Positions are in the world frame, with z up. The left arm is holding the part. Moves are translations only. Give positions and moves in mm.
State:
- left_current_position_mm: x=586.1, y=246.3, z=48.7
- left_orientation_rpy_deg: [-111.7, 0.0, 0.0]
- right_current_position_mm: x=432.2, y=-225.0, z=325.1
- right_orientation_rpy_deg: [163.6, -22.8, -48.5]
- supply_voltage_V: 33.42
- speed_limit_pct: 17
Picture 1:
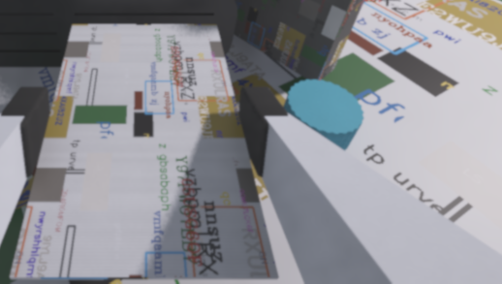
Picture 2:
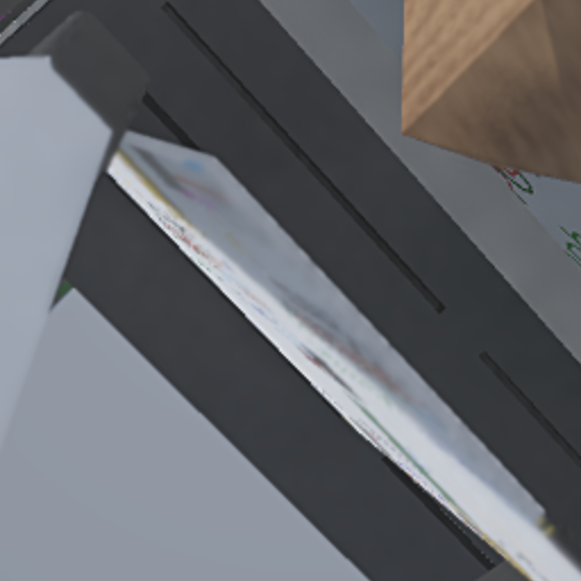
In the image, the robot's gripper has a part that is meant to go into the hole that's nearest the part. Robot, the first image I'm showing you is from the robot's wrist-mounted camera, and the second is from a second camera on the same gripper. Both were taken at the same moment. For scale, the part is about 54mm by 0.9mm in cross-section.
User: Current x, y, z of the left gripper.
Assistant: x=586.1, y=246.3, z=48.7
